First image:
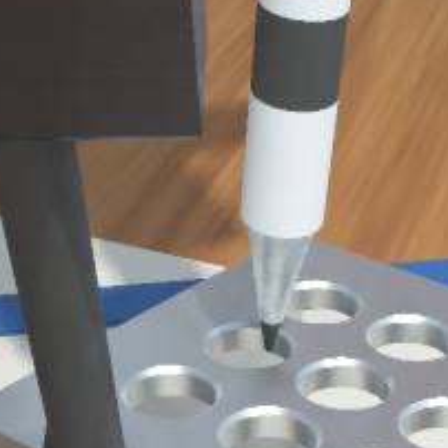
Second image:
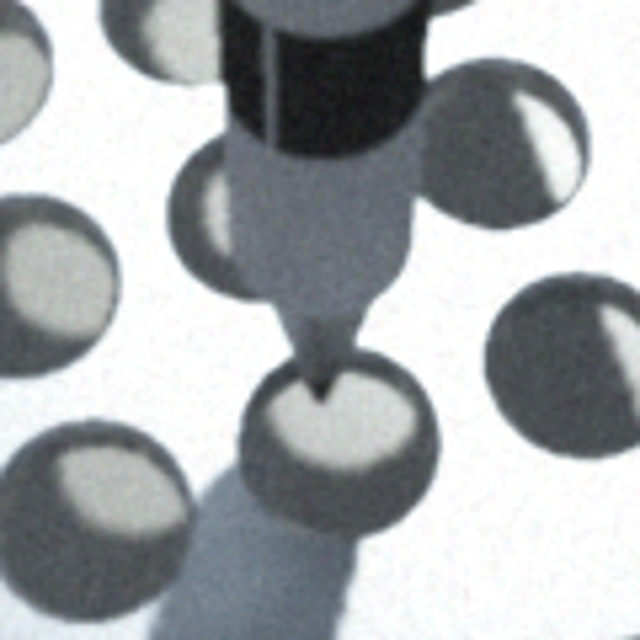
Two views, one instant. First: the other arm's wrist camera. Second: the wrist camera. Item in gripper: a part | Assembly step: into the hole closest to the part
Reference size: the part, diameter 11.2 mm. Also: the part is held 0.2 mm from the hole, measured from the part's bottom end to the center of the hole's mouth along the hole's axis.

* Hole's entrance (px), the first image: [249, 344]
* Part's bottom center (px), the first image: [268, 348]
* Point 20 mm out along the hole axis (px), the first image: [250, 216]
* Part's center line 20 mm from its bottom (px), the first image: [280, 228]
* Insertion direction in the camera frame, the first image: [-0.04, 0.81, 0.58]
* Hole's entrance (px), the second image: [340, 440]
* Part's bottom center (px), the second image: [320, 396]
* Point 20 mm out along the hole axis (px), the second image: [341, 338]
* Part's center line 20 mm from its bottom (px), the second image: [321, 251]
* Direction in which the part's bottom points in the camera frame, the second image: [-0.01, 0.55, 0.84]
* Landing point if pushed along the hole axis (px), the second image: [320, 397]
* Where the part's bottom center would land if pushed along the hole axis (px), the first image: [268, 350]

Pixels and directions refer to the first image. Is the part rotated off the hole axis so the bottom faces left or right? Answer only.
Left

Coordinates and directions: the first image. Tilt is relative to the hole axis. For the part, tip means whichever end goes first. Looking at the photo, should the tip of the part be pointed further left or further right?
It should be pointed further right.

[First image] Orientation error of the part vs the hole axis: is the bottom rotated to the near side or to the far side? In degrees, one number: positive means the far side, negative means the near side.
+6

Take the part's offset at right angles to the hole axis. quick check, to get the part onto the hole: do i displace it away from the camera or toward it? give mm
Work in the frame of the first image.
away from the camera, 1.7 mm

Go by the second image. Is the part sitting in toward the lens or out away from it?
out

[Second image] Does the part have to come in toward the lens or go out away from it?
in
